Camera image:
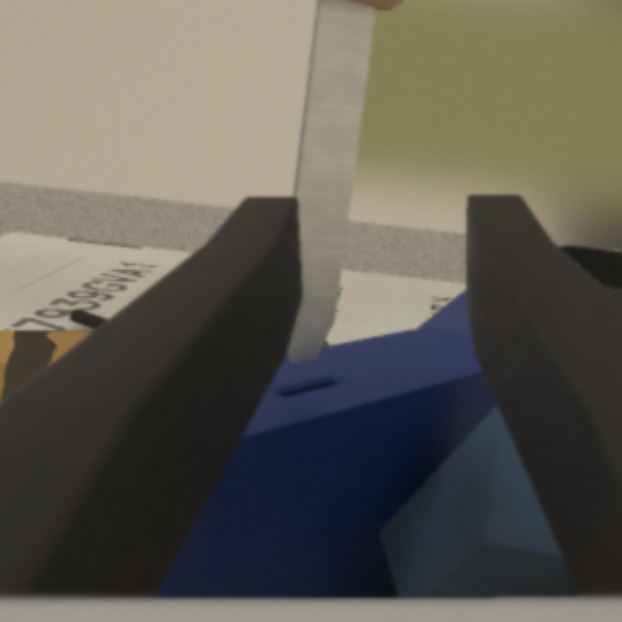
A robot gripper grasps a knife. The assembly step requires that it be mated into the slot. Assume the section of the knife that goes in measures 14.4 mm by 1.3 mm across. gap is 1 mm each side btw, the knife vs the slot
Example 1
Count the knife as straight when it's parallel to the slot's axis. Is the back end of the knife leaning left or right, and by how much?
Right, 2°
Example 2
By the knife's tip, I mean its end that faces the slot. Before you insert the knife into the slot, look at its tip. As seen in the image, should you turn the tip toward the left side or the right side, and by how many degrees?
The right side, 2 degrees
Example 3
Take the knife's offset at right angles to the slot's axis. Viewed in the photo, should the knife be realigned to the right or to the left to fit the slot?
Right
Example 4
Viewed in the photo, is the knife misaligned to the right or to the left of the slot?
Left
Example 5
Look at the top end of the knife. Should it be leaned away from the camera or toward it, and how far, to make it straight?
Toward the camera, 3 degrees
